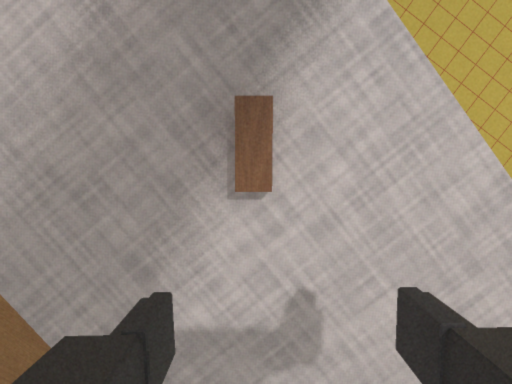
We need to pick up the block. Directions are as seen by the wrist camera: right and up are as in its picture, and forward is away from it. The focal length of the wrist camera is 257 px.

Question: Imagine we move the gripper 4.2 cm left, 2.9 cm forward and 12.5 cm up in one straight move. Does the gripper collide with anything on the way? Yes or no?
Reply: No
